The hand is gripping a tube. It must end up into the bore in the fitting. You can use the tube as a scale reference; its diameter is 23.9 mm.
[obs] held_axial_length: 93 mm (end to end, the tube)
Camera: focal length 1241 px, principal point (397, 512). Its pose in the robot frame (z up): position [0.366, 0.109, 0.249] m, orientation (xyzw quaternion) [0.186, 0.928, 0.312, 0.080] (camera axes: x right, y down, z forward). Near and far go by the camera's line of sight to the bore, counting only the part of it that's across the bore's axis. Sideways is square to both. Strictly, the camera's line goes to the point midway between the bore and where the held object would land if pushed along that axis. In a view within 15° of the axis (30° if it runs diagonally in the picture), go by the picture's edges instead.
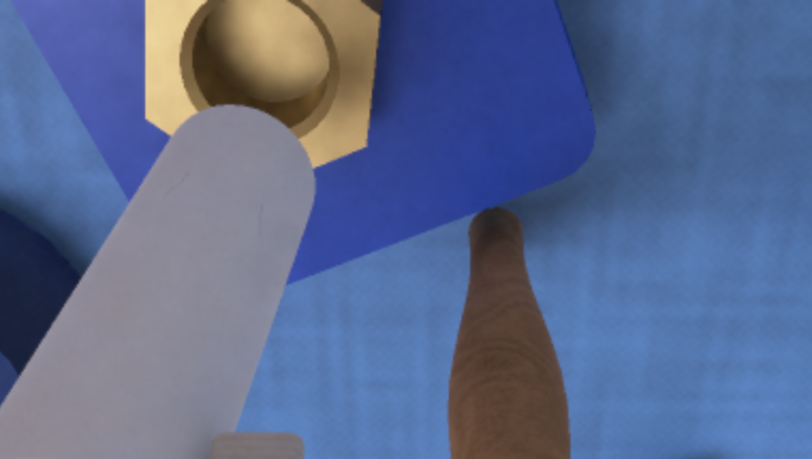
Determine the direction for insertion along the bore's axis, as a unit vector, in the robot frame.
[0.00, 0.00, -1.00]

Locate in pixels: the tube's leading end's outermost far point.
(215, 245)

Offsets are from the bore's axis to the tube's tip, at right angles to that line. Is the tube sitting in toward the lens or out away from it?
out

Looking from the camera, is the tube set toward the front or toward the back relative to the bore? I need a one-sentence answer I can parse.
It is set toward the back.

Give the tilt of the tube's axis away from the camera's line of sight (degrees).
25°

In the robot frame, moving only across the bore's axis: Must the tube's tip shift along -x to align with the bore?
Yes

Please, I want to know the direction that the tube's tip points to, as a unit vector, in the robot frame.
[-0.05, 0.02, -1.00]

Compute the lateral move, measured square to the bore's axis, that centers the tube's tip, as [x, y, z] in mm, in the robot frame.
[-1.7, -5.7, 0.0]

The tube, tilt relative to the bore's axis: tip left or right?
Right

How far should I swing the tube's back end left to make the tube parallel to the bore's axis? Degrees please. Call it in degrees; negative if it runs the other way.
-3

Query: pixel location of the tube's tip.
(238, 181)

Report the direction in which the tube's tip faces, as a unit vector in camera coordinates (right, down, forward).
[0.09, -0.61, 0.79]

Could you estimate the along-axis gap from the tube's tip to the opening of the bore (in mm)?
35.2 mm

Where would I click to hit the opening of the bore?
(259, 68)

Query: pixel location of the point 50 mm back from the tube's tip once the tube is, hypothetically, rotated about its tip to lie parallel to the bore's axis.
(183, 343)

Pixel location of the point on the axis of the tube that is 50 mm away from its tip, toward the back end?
(162, 341)

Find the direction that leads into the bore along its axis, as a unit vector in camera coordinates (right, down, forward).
[0.03, -0.61, 0.79]

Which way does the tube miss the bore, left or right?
right

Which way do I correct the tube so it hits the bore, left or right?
left
